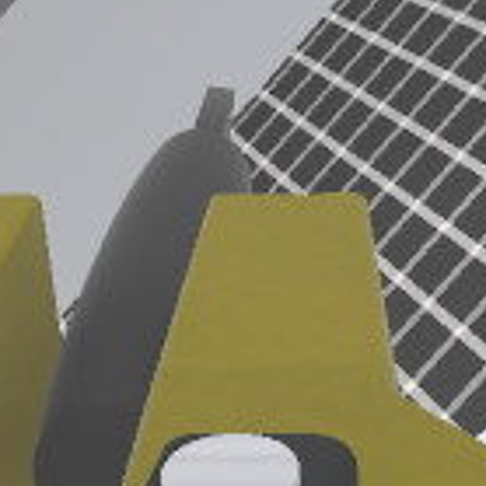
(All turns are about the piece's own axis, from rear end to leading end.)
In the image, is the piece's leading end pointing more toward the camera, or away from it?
Away

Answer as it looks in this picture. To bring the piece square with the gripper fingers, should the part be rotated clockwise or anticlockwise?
Anticlockwise
